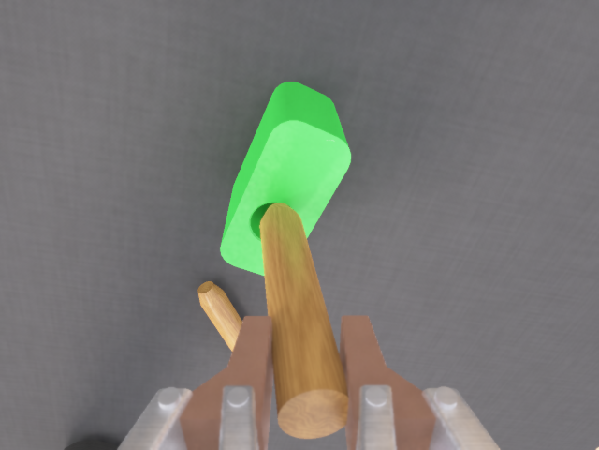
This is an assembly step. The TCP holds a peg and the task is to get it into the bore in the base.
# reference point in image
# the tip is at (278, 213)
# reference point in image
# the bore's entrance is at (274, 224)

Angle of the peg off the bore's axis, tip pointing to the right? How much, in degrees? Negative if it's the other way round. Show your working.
Tip at (278, 213)
50 mm back along its center line: (291, 282)
If it were straight, that would be at (278, 290)
The difference has a component of 13.2 px to the right
At about 2.85 px/mm, that's 13.2 / 2.85 = 4.6 mm
Its tail end leans asin(4.6 / 50) = 5° that way, so its tip points to the left
Answer: -5
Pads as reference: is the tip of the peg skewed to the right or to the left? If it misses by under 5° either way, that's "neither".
left
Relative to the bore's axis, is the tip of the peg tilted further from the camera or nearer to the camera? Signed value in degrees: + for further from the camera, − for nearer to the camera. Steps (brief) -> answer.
If it were straight, the peg would be seen about 32° from end-on
It's seen about 29° from end-on
Its tail end leans 32 - 29 = 3° nearer to the camera, so its tip points further from the camera
Answer: +3
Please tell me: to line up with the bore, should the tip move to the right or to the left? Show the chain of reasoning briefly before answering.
Tip at (278, 213), bore at (274, 224)
Gap along the axis ≈ 2.4 mm
Pushed straight in, it lands at (278, 211)
Its miss has a component of 4.3 px to the right
Scale that way ≈ 2.15 px/mm
Offset = 4.3 / 2.15 = 2.0 mm
Answer: left
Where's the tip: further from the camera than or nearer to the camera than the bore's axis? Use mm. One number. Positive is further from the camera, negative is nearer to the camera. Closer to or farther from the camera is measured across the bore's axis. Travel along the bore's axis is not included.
-7.3
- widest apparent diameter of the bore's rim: 48 px
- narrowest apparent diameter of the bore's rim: 40 px
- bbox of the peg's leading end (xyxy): [266, 202, 291, 224]
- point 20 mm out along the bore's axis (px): (273, 250)
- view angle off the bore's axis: 34°
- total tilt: 7°
